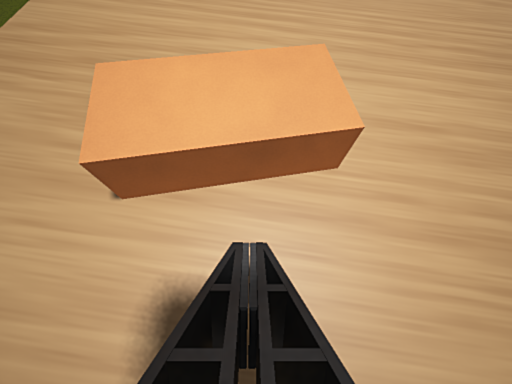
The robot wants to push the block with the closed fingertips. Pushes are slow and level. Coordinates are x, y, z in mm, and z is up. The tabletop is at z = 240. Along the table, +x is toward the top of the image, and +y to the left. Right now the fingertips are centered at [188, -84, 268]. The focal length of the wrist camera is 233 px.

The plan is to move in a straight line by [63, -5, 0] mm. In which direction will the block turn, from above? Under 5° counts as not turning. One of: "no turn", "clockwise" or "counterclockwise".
counterclockwise

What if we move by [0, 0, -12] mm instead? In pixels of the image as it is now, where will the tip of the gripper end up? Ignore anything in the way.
[249, 271]
